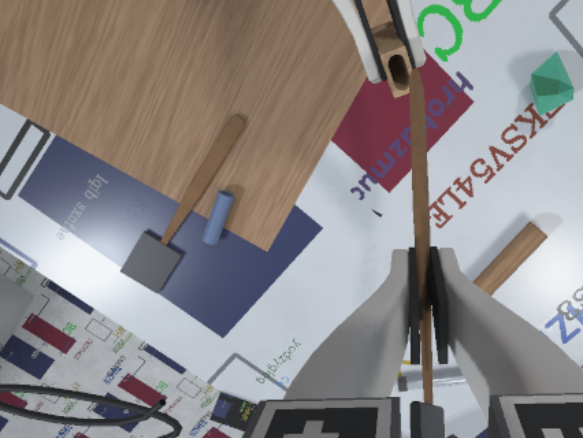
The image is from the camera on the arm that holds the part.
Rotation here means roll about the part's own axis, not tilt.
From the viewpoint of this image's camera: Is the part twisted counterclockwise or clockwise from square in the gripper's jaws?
counterclockwise
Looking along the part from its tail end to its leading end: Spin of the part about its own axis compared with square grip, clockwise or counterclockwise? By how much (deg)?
counterclockwise, 13.7 degrees
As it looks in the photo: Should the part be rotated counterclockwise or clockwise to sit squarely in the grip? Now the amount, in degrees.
clockwise, 13.7 degrees
